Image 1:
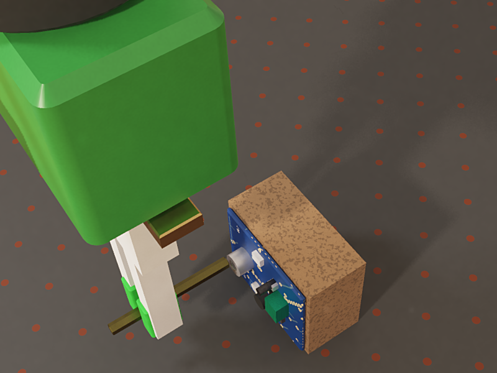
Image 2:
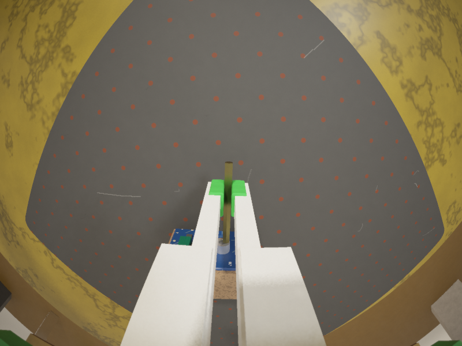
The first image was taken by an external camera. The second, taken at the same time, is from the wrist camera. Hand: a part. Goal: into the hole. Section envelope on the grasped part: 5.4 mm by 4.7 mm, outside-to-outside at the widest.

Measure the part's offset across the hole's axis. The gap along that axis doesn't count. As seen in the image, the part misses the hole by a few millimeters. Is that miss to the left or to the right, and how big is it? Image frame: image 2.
To the right, 3 mm

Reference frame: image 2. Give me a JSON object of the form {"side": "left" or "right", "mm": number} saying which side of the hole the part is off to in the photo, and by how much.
{"side": "right", "mm": 3}

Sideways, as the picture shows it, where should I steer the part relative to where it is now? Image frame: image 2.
Further left

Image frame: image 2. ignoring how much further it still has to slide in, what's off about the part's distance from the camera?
it's too close
